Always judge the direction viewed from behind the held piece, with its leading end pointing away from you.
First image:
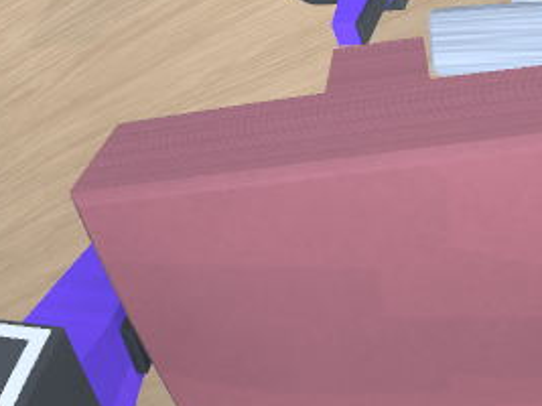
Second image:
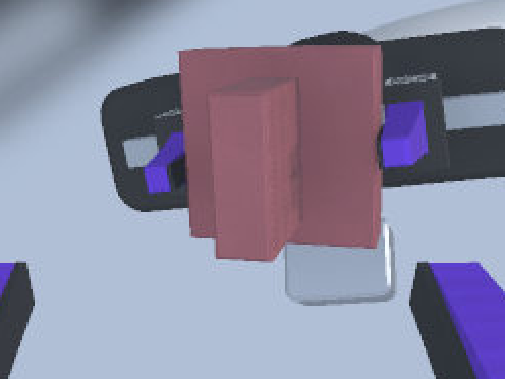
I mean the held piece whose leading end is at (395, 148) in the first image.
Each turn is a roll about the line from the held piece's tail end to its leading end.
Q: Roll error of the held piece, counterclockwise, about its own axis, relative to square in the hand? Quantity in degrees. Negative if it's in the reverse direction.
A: 8
